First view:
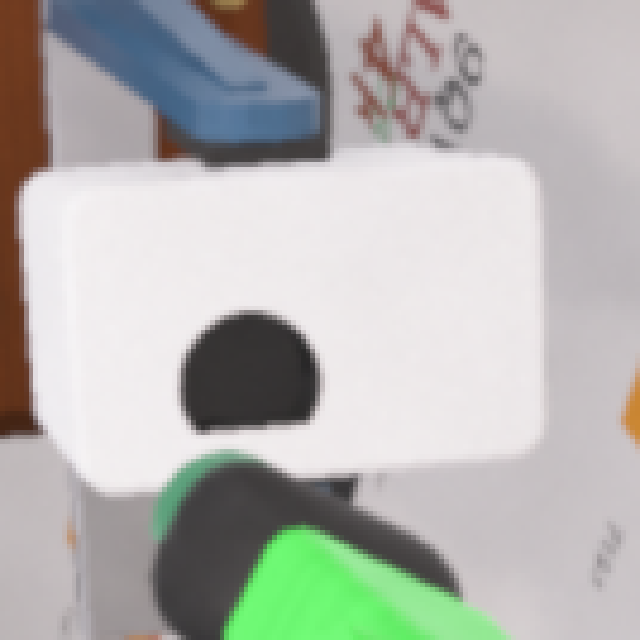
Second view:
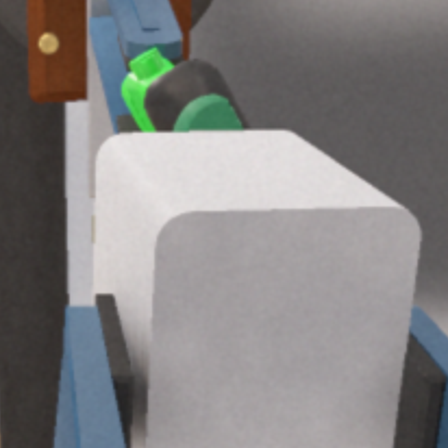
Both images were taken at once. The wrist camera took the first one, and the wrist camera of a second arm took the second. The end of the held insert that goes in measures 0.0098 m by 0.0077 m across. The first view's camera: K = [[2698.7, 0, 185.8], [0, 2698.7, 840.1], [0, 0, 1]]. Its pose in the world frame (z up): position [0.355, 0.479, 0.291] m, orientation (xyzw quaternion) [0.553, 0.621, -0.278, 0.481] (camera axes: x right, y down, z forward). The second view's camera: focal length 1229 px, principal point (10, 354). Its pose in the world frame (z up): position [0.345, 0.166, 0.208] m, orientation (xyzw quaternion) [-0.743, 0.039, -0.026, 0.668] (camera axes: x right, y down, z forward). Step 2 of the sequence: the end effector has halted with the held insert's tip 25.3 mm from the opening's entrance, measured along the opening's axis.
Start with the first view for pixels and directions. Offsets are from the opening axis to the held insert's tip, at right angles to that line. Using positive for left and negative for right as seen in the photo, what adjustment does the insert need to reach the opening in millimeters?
-6.4 mm

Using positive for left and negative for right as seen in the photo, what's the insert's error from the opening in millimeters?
+6.4 mm

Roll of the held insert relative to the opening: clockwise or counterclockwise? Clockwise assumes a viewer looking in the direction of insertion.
Clockwise

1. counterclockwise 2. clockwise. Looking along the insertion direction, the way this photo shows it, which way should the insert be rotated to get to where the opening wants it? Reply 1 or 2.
1

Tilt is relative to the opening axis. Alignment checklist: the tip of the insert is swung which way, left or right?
left

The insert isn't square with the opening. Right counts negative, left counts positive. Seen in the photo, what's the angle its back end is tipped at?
-7°

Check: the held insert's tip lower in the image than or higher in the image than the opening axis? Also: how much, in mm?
Lower, 5.9 mm

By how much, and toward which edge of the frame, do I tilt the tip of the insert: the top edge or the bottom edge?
4° toward the bottom edge
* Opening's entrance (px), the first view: (250, 384)
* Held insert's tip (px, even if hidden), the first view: (221, 521)
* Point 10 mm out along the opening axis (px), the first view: (275, 401)
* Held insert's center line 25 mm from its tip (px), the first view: (344, 623)
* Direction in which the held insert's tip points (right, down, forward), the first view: [-0.27, -0.34, 0.90]
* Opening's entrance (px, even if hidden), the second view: (228, 250)
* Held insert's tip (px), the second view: (223, 138)
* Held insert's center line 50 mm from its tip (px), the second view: (170, 109)
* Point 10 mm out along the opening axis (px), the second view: (206, 224)
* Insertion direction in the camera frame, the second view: [0.09, 0.37, -0.92]
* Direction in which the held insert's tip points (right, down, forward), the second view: [0.01, 0.27, -0.96]
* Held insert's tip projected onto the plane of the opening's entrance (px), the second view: (282, 187)
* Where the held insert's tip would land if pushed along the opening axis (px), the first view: (164, 465)

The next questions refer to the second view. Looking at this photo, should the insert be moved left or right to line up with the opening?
It should be moved left.

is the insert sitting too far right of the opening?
yes
